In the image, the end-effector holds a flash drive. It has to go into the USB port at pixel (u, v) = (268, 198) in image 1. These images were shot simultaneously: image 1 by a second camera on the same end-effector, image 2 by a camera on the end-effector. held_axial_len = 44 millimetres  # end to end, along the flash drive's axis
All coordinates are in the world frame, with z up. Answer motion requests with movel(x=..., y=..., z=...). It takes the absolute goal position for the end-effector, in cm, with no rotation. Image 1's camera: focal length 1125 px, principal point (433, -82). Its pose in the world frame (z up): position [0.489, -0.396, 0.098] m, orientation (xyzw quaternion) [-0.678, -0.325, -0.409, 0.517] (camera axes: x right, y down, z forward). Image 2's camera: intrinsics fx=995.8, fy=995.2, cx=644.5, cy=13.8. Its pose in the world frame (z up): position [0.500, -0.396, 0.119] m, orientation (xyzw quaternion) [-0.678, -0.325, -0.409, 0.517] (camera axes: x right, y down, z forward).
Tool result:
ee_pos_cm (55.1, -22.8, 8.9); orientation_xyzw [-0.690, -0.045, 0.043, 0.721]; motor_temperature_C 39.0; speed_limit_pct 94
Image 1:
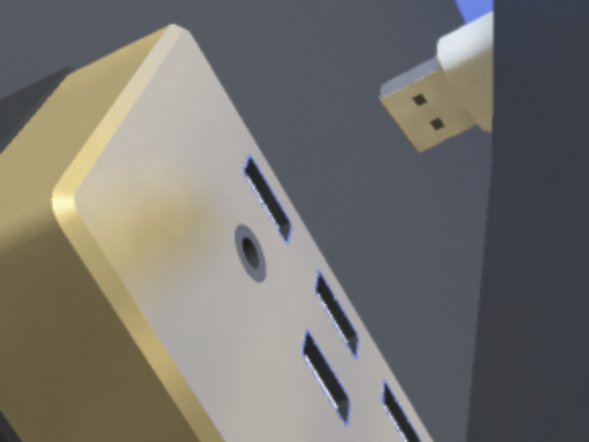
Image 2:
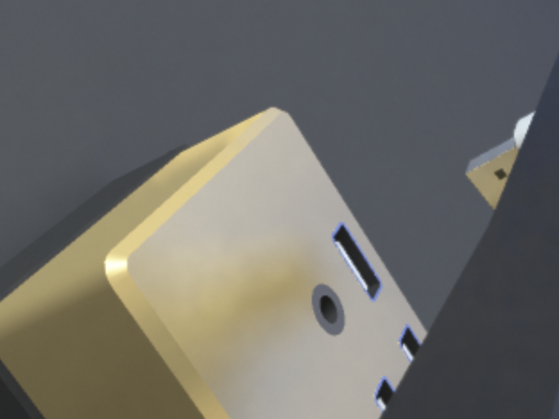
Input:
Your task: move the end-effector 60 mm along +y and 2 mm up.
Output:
movel(x=55.1, y=-16.8, z=9.1)
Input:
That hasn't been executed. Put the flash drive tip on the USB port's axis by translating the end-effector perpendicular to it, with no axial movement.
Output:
movel(x=54.7, y=-24.6, z=8.9)
